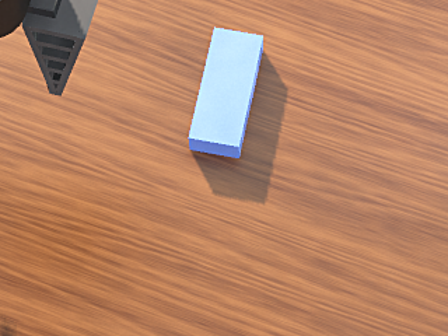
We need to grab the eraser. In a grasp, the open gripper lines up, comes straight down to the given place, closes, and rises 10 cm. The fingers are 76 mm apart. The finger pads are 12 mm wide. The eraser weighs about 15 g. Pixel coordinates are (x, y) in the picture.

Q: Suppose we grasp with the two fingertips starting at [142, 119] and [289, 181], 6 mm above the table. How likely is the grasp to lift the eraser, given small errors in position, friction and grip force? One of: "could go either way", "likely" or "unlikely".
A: could go either way
